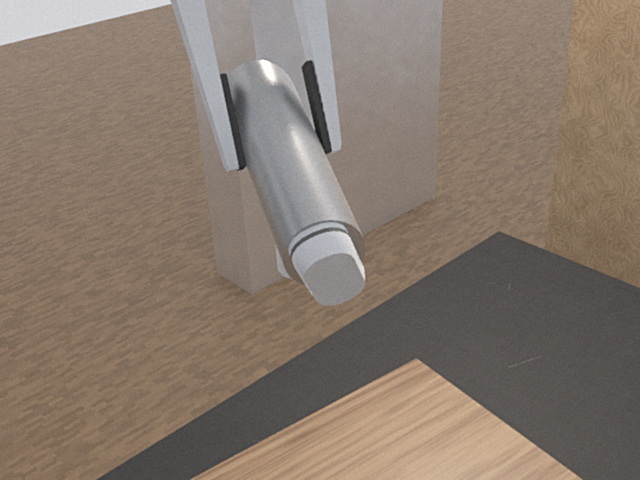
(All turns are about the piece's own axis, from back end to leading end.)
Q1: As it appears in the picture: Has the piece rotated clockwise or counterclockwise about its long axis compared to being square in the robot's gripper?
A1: counterclockwise
